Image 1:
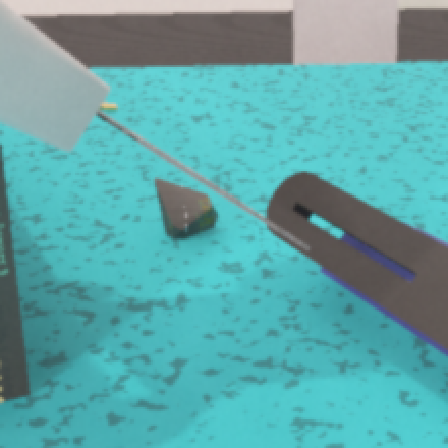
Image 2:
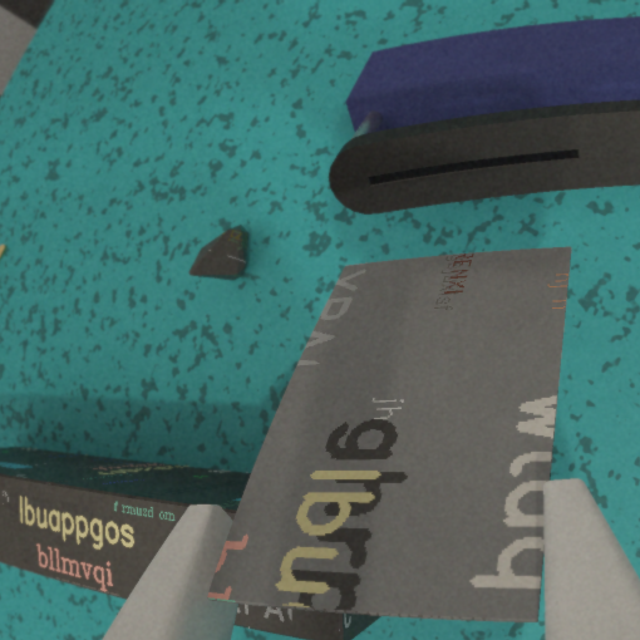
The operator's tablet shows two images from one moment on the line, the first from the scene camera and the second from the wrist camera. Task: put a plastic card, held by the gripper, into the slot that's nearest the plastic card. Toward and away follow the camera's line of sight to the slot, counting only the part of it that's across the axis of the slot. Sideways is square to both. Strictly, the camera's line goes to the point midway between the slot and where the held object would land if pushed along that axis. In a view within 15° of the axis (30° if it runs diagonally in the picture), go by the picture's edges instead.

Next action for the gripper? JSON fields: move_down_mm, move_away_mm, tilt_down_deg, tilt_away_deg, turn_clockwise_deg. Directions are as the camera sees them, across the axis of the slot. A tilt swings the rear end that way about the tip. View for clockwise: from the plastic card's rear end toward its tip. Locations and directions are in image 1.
{"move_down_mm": -7.6, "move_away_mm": -1.5, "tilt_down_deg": 0, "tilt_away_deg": -3, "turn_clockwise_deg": 0}
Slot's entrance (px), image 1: (348, 239)
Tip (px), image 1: (255, 213)
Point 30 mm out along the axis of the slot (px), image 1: (275, 190)
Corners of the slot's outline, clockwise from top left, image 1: (295, 202), (415, 273), (410, 281), (291, 209)
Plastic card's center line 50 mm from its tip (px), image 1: (101, 115)
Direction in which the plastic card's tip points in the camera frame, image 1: [0.68, 0.45, 0.58]
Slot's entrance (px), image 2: (470, 165)
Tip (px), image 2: (453, 255)
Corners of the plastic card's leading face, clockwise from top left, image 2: (350, 264), (565, 246), (565, 249), (352, 267)
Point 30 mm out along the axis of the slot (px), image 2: (453, 225)
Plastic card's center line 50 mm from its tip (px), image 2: (401, 422)
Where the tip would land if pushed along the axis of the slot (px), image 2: (469, 191)
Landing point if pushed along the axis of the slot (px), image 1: (330, 260)
